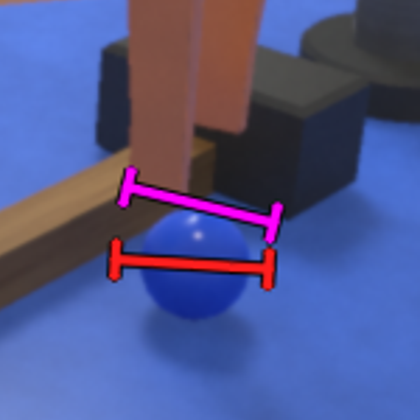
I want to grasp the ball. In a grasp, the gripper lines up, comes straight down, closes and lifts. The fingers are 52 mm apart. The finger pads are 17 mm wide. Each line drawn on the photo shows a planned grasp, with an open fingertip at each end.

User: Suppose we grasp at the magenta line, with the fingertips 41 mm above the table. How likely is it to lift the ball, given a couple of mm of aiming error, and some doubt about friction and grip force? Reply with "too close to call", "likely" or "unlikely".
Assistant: unlikely
